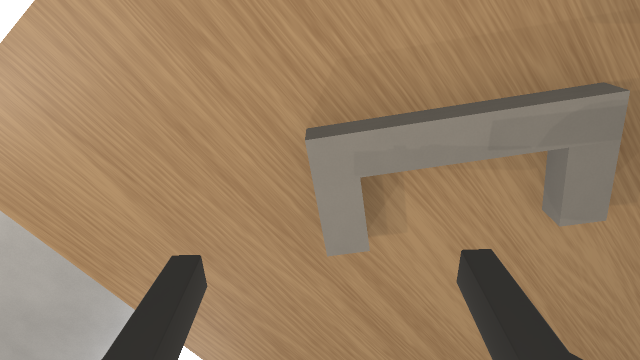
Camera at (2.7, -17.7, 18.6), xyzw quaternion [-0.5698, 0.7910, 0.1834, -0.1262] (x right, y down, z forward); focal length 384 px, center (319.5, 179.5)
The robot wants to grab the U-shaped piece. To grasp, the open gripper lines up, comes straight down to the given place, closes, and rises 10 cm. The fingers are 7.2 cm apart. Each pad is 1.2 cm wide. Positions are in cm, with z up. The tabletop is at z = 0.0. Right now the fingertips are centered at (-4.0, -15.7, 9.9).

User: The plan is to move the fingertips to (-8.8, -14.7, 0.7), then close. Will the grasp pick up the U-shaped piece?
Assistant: Yes.
